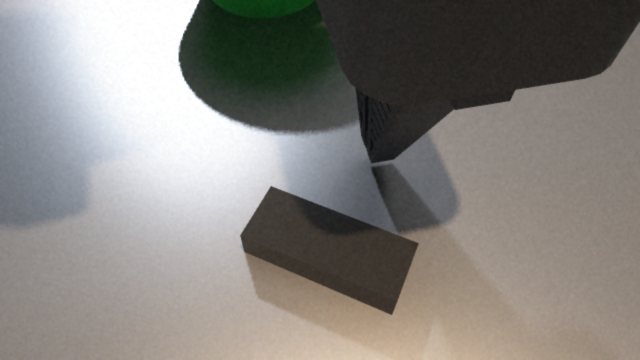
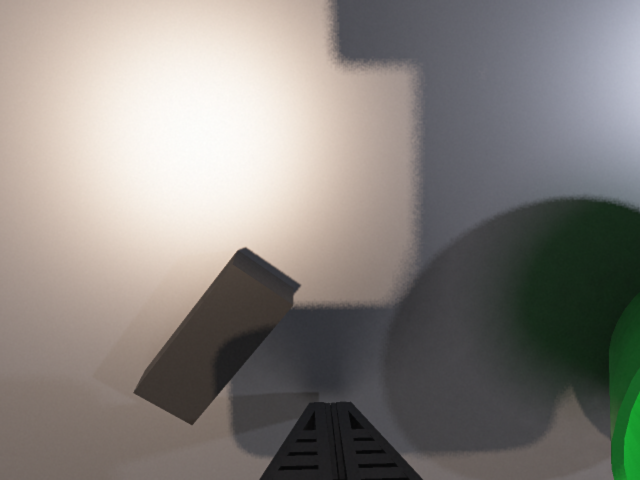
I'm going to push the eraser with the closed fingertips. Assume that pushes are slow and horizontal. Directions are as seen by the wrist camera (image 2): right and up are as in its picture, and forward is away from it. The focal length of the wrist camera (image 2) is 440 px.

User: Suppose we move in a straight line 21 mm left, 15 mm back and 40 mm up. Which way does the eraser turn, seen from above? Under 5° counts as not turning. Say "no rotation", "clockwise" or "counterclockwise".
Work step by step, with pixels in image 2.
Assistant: The push goes from (329, 413) to (263, 300).
In image 2, it goes mostly up.
The center of mass is at (214, 339).
The push's line passes right of the center of mass.
Pushing up, right of the center of mass, turns it counterclockwise.
Answer: counterclockwise
